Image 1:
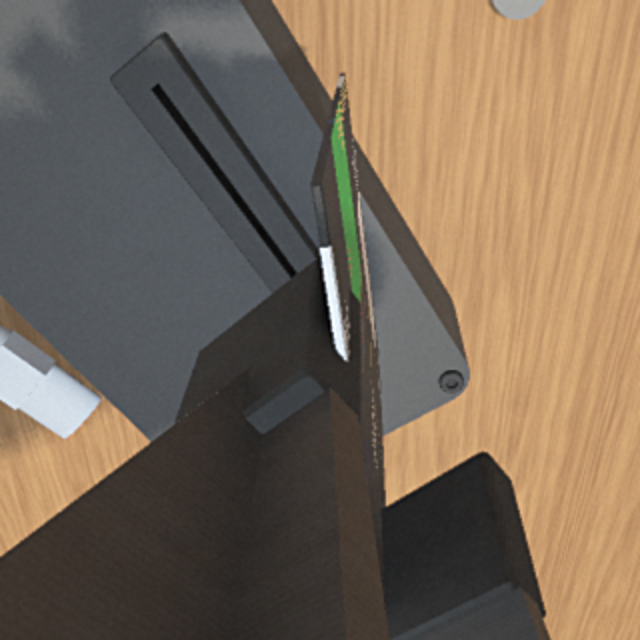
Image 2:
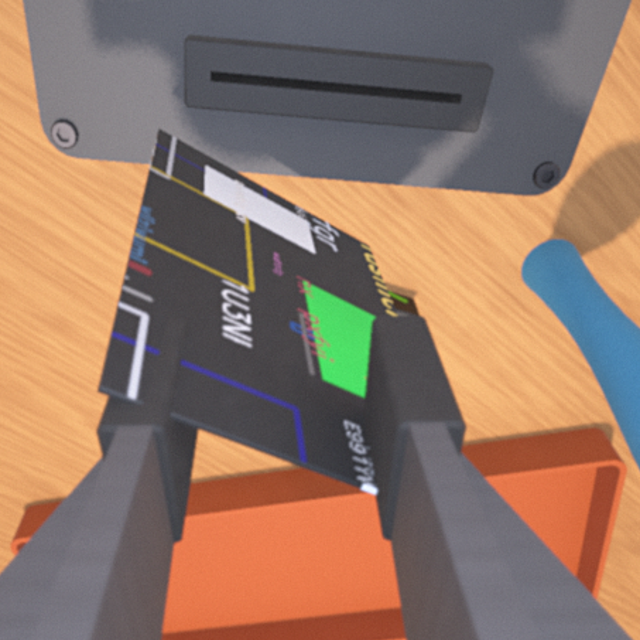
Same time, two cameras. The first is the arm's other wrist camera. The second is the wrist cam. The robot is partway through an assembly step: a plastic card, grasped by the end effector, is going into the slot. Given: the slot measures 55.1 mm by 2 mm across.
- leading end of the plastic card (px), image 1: (361, 229)
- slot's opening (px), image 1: (246, 211)
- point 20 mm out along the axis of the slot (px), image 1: (233, 248)
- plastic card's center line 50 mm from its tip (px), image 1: (361, 330)
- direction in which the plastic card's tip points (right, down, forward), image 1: [0.00, -0.57, 0.82]
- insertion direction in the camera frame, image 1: [0.00, -0.63, 0.78]
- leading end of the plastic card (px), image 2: (271, 192)
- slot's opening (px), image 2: (337, 87)
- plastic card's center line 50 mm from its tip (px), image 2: (290, 311)
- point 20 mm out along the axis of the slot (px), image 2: (345, 109)
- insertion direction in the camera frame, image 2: [0.00, -0.63, 0.78]
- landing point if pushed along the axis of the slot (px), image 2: (271, 177)
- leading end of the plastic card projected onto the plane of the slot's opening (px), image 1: (361, 211)
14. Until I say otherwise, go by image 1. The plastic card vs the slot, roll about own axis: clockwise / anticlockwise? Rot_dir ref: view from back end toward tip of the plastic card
clockwise
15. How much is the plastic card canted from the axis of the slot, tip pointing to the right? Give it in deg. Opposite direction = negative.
1
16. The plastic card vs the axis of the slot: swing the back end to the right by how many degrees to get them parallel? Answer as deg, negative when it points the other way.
1
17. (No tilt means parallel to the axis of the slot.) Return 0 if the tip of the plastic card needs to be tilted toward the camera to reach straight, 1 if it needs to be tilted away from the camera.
0
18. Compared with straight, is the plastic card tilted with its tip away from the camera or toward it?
It's tilted with its tip away from the camera.
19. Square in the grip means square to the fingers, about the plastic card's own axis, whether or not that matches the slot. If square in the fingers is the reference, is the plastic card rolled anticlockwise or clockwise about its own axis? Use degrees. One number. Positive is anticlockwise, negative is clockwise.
-31
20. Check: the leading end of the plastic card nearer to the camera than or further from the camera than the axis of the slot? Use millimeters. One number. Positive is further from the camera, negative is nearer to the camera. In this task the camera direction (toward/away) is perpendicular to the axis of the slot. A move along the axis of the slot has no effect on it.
-5.3
